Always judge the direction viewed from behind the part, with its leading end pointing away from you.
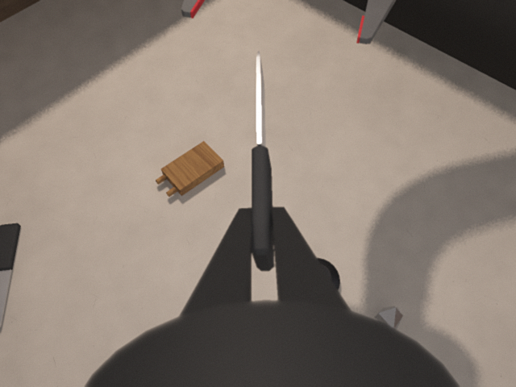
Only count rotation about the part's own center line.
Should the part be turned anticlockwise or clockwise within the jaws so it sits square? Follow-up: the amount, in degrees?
6° clockwise
